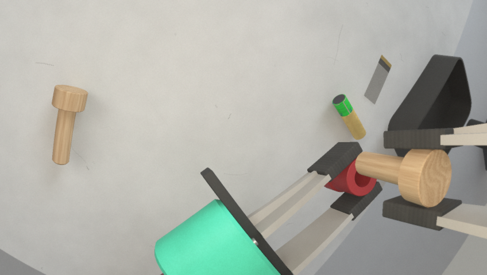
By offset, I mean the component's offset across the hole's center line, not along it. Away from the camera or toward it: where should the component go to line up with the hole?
Away from it
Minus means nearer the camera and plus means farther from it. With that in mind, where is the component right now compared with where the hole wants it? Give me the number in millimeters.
-13 mm
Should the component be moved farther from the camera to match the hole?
Yes
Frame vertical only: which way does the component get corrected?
Toward the bottom
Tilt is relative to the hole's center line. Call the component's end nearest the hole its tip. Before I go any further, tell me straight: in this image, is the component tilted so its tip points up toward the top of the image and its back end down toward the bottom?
Yes
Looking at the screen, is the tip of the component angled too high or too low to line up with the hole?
Too high
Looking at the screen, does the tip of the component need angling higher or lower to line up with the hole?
Lower
